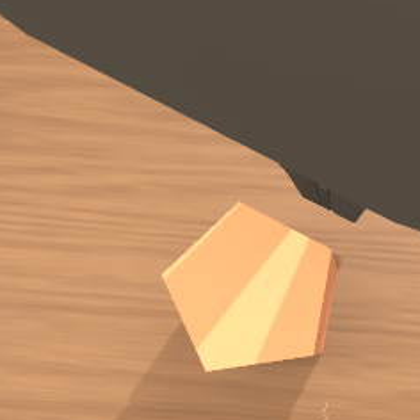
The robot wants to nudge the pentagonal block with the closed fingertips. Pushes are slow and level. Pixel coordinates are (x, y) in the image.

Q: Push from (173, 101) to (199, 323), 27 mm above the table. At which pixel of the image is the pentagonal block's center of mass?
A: (263, 296)

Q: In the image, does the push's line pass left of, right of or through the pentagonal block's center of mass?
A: Left of it

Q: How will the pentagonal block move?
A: It slides, and turns counterclockwise by about 40° (seen from above).
